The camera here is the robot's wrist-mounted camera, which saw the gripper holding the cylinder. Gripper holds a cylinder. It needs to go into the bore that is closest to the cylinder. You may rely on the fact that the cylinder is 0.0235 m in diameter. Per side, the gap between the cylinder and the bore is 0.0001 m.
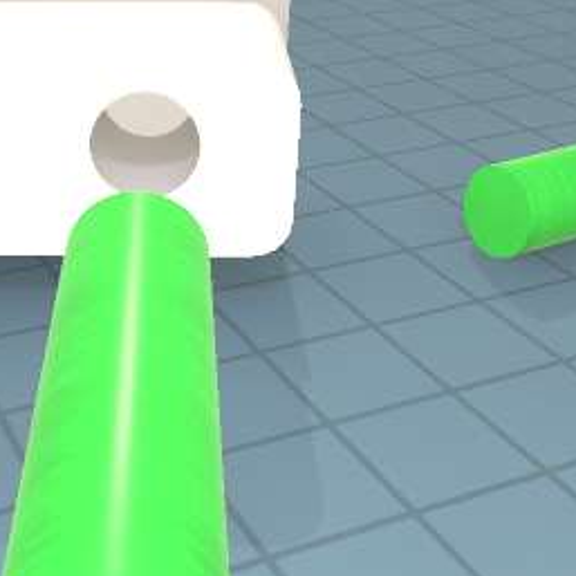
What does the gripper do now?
Move the cylinder 4.8 mm to the far side. Then push it straight in.
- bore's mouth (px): [144, 148]
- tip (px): [137, 258]
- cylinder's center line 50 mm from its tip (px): [125, 441]
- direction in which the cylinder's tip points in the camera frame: [0.01, -0.55, 0.84]
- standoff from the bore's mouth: 61.7 mm
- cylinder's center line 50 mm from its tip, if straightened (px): [125, 441]
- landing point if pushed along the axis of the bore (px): [146, 126]
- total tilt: 0 degrees
